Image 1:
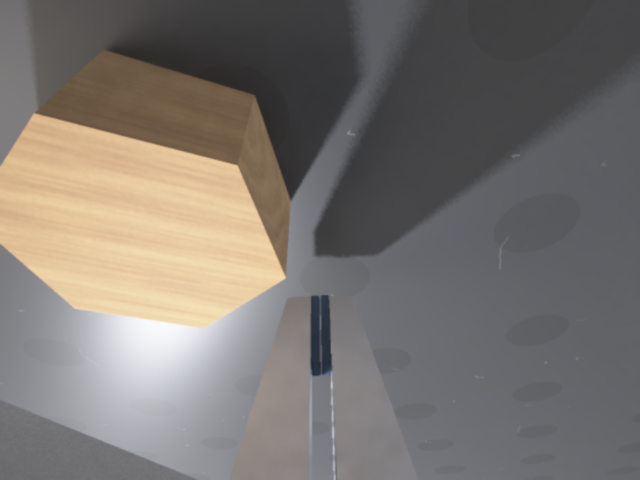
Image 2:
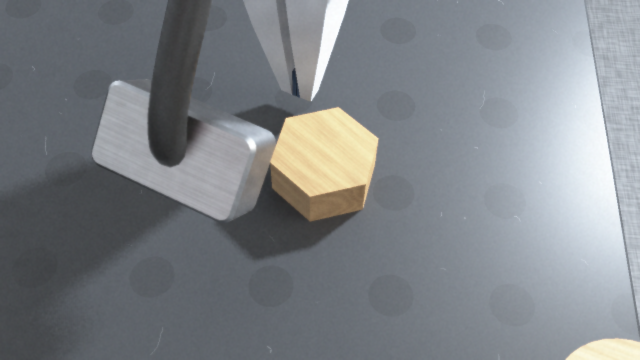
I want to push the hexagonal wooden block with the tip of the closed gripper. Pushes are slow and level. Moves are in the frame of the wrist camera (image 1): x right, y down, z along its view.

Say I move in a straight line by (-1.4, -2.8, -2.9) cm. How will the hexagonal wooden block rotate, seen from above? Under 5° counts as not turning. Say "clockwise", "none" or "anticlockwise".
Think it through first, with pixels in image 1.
The push goes from (320, 302) to (250, 186).
In image 1, it goes mostly up.
The center of mass is at (160, 207). Projected to the push's height, it's at (162, 201).
The push's line passes right of the center of mass.
Pushing up, right of the center of mass, turns it counterclockwise.
Answer: anticlockwise
